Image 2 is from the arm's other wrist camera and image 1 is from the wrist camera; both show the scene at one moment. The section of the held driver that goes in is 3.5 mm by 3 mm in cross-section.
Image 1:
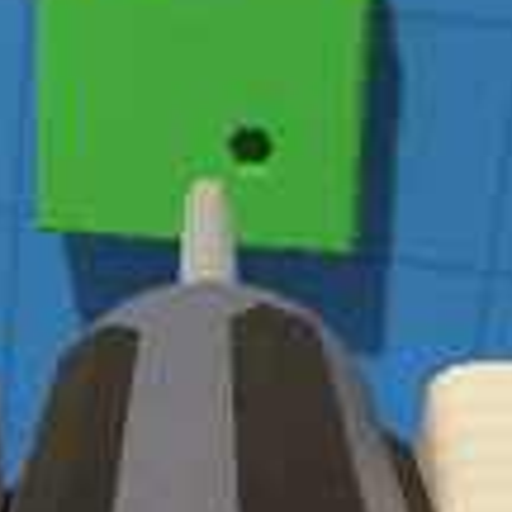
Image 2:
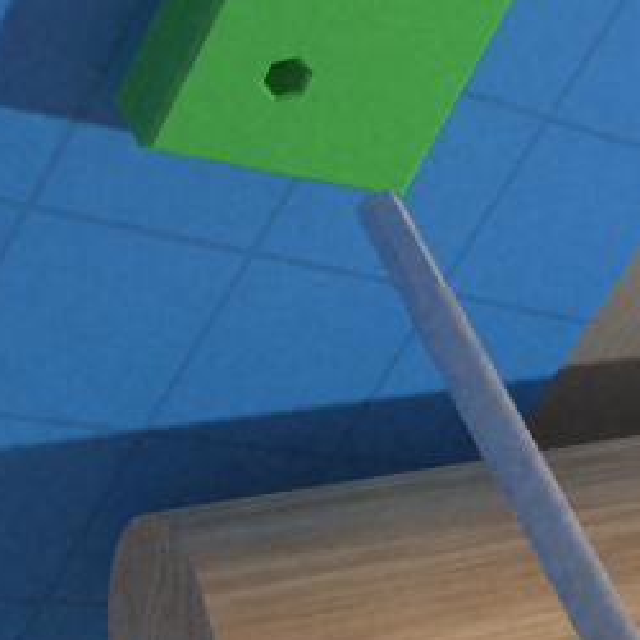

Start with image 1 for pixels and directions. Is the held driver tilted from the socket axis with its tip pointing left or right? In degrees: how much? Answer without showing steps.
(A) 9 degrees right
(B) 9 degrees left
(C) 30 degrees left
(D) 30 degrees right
B

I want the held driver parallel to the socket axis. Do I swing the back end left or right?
Left
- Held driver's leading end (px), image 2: [376, 203]
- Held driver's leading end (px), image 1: [208, 199]
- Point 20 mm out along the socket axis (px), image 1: [211, 206]

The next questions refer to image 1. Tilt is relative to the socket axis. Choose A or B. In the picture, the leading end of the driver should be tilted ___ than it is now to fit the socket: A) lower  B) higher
B

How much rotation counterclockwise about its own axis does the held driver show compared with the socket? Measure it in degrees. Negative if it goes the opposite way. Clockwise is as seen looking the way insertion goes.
+3
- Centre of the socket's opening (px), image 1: [250, 150]
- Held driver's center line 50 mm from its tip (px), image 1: [209, 355]
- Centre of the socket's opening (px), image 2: [286, 79]
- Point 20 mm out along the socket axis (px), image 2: [383, 223]
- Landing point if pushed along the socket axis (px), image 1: [244, 150]
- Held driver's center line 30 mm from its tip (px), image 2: [547, 521]
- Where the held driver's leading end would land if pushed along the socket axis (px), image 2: [288, 74]

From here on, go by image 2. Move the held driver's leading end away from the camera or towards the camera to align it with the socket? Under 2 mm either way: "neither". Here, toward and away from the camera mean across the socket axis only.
neither
